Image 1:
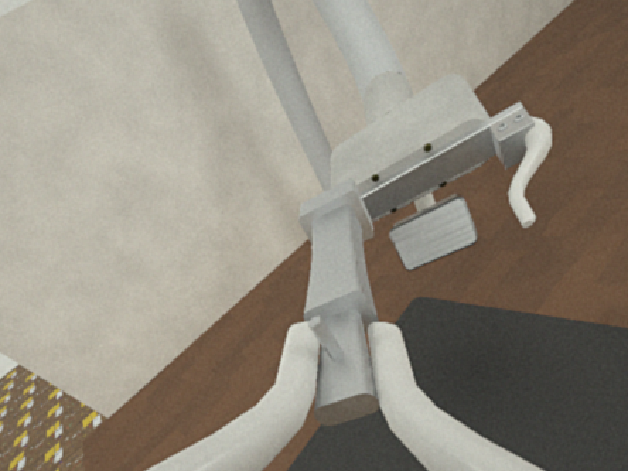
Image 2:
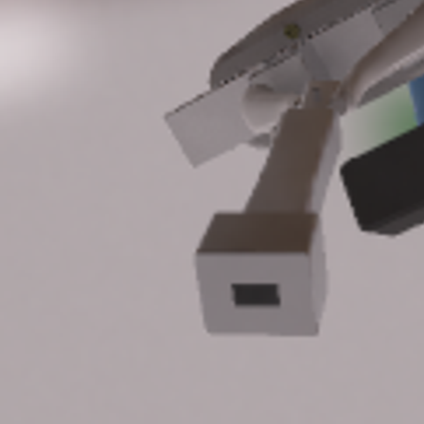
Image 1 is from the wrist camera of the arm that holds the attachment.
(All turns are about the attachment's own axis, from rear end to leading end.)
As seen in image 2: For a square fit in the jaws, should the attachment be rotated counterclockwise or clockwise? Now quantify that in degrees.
counterclockwise, 26°

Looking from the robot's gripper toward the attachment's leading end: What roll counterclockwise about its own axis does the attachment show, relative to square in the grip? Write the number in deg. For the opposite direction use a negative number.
26

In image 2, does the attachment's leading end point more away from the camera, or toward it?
toward

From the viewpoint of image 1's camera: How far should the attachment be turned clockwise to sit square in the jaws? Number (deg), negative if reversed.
26

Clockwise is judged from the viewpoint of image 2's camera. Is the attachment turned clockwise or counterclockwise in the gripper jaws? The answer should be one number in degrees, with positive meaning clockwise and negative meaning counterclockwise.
26
